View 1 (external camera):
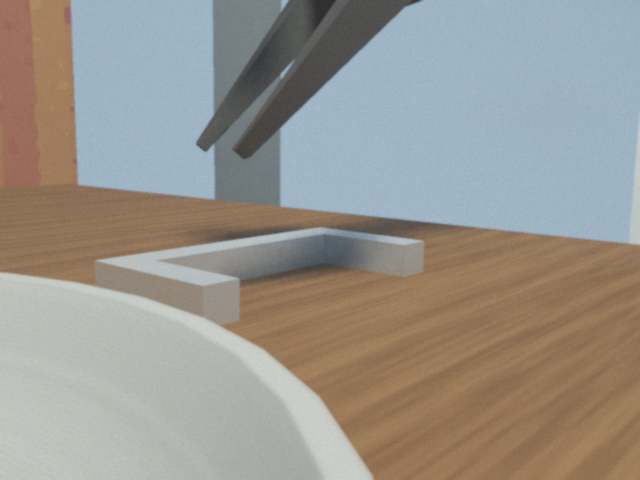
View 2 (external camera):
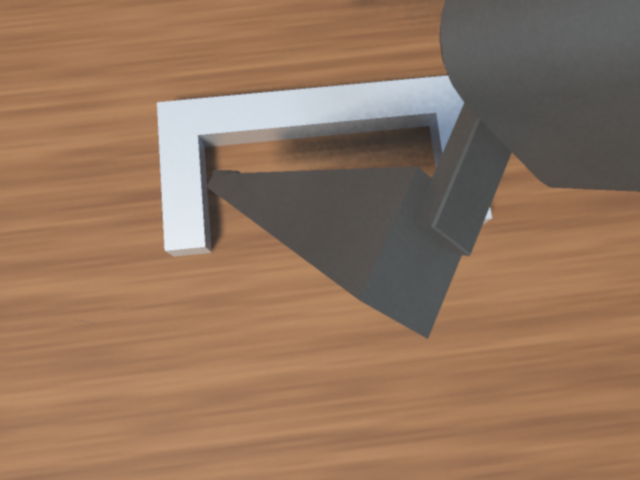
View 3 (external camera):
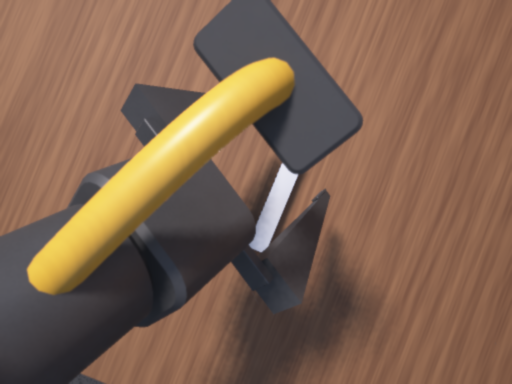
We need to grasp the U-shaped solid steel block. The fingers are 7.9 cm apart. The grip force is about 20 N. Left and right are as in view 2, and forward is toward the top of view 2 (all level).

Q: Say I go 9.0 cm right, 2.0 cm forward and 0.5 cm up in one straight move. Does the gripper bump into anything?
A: No
